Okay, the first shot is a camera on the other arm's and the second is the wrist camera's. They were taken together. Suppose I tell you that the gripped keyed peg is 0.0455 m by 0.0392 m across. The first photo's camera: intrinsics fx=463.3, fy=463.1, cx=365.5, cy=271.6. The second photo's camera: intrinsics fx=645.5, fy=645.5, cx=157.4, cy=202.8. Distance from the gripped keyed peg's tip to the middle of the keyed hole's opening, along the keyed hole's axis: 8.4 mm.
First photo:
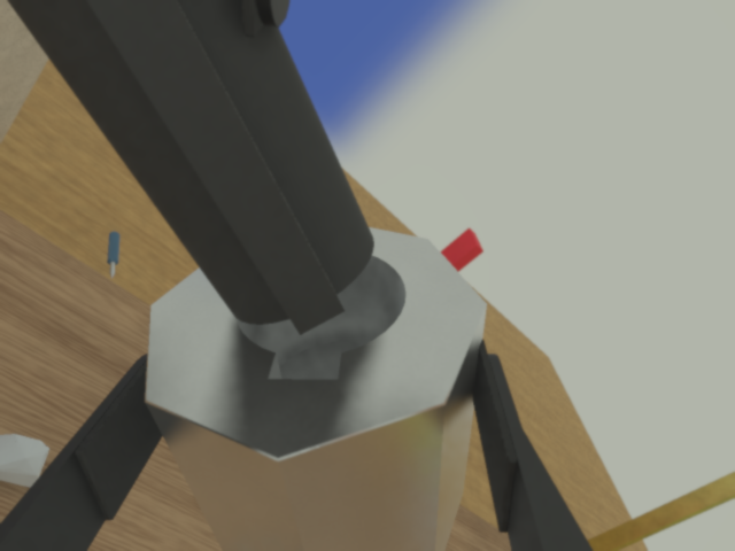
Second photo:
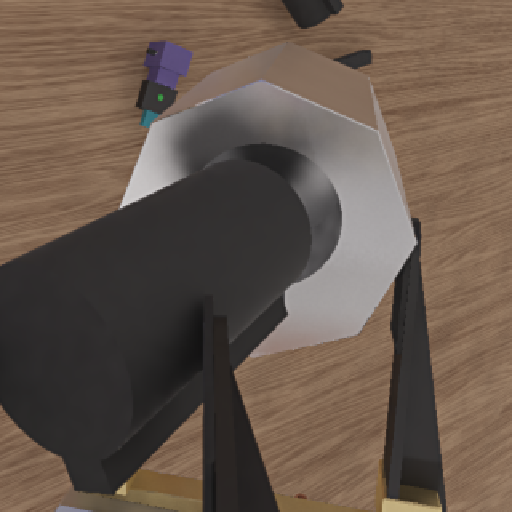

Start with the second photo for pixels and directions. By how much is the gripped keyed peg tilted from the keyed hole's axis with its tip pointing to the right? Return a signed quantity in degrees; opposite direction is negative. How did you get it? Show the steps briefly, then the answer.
Tip at (243, 229)
50 mm back along its center line: (135, 303)
If it were straight, that would be at (207, 322)
The difference has a component of 75.8 px to the left
At about 4.81 px/mm, that's 75.8 / 4.81 = 15.8 mm
Its back end leans asin(15.8 / 50) = 18° that way, so its tip points to the right
Final answer: +18
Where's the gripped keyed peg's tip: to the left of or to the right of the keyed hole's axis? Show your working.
Tip at (243, 229), keyed hole at (261, 218)
Gap along the axis ≈ 8.4 mm
Pushed straight in, it lands at (247, 217)
Its miss has a component of 13.7 px to the left
Scale that way ≈ 3.56 px/mm
Offset = 13.7 / 3.56 = 3.8 mm
Final answer: Left
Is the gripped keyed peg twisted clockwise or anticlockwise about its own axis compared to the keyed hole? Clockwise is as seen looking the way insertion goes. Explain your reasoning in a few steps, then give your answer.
Across its tip, its midline runs from (217, 150) to (268, 306)
Matched to the keyed hole, that would run from (245, 148) to (241, 303)
So it's rolled about 22° anticlockwise
Final answer: Anticlockwise
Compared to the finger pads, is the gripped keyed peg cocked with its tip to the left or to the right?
Right
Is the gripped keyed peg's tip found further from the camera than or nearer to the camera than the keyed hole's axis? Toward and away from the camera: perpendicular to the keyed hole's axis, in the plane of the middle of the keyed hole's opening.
Further
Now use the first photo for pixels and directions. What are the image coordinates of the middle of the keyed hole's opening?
(321, 294)
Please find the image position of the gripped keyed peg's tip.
(300, 268)
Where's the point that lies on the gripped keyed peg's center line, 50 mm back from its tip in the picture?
(185, 67)
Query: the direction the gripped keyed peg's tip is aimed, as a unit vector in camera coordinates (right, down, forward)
[0.37, 0.77, 0.51]
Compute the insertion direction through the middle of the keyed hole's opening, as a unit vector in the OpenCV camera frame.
[0.06, 0.81, 0.58]
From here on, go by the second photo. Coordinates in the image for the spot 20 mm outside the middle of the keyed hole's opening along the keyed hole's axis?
(252, 247)
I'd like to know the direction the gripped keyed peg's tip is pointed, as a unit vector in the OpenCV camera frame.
[0.56, -0.28, 0.78]
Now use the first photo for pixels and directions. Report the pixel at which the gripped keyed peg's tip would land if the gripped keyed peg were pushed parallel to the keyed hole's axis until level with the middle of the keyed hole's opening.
(305, 295)
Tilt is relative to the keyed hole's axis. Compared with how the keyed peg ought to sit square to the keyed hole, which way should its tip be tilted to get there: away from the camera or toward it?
Away from the camera
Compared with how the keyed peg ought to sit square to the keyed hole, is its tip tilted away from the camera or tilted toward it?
Toward it
